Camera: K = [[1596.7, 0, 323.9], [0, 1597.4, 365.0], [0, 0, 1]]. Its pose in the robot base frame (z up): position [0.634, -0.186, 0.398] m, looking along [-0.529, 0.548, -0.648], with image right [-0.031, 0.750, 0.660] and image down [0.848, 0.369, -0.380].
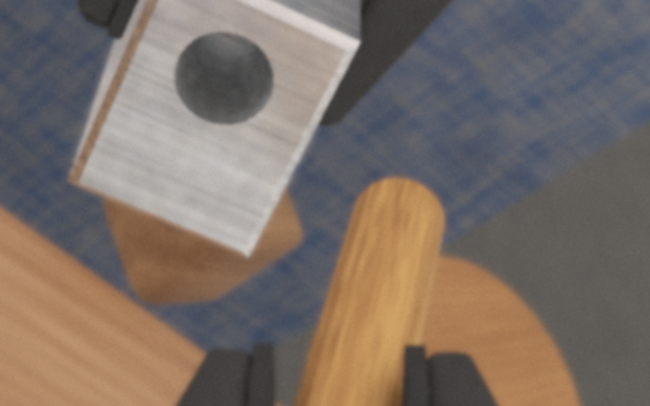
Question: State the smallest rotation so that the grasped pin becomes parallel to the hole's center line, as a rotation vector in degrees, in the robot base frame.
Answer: [-3, -5, 5]
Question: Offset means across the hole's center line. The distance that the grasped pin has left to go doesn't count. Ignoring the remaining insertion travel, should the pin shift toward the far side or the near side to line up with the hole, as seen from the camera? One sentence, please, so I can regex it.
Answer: It should shift toward the near side.
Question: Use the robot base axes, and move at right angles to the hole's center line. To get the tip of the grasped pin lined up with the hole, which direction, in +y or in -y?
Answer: -y
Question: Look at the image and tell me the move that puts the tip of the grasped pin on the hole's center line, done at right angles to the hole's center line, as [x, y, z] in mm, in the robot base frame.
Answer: [-5.5, -20.5, -1.4]
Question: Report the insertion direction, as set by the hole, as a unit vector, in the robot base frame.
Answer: [-0.91, 0.27, -0.32]
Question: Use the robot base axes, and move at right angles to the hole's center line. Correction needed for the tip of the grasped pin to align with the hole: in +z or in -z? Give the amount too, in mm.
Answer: -z, 1.4 mm
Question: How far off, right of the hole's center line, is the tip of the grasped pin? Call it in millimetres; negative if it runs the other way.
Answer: +16.9
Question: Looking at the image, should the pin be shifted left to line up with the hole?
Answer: Yes
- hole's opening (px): (223, 79)
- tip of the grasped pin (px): (398, 219)
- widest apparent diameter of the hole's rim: 100 px
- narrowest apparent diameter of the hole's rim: 92 px
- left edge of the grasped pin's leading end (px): (353, 214)
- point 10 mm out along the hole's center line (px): (215, 125)
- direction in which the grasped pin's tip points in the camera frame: [0.16, -0.54, 0.83]
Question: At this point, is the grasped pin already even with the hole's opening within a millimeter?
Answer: yes
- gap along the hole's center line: 0.8 mm
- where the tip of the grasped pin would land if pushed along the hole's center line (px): (398, 215)
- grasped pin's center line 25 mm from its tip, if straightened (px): (405, 363)
